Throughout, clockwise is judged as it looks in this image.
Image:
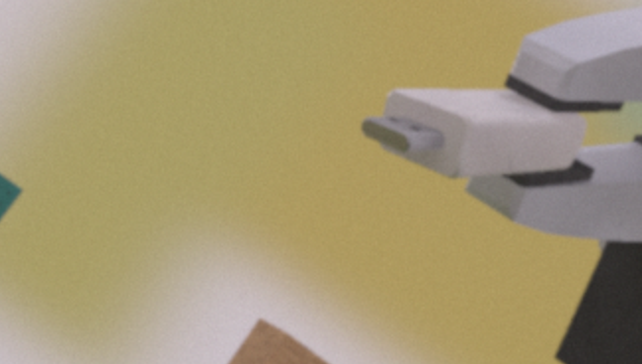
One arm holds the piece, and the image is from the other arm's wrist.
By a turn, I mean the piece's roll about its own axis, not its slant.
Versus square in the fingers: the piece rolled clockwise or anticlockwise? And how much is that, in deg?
8° anticlockwise

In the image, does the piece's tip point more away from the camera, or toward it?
toward
